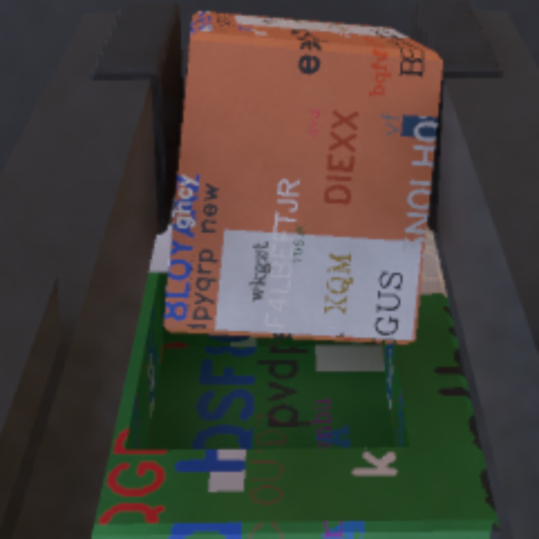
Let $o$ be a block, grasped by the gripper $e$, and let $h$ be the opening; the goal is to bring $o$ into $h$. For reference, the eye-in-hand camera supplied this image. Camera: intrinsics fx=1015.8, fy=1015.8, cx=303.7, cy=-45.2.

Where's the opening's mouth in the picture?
(269, 349)
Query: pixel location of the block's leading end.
(280, 294)
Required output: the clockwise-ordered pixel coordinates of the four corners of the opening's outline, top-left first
(159, 272), (384, 270), (409, 447), (124, 450)
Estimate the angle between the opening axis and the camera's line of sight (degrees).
49°
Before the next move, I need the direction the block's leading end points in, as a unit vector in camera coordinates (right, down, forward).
[-0.10, 1.00, 0.02]
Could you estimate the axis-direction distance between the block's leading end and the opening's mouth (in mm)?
13 mm
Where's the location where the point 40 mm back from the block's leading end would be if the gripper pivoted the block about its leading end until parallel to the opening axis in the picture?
(278, 52)
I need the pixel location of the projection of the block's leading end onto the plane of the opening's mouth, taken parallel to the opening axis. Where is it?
(280, 363)
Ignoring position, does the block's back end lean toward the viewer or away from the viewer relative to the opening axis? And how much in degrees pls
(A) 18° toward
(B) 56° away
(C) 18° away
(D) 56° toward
C
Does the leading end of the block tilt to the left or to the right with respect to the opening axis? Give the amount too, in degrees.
left, 6°
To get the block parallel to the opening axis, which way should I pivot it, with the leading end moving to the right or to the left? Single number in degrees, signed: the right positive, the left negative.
+6
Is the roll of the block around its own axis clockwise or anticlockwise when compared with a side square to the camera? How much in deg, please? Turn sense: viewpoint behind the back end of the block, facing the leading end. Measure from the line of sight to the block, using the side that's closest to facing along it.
anticlockwise, 7°
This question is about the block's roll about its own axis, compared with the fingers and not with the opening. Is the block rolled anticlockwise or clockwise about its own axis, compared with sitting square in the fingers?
anticlockwise
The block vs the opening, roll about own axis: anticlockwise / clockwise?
anticlockwise
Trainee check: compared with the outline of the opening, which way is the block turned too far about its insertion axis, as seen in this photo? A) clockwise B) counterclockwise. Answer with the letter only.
B
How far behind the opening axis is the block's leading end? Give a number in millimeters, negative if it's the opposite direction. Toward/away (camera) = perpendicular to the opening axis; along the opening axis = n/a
-3
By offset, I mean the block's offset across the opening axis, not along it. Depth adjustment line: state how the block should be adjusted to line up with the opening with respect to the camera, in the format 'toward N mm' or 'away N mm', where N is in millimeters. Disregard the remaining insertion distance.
away 3 mm
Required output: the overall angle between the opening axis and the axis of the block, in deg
19°
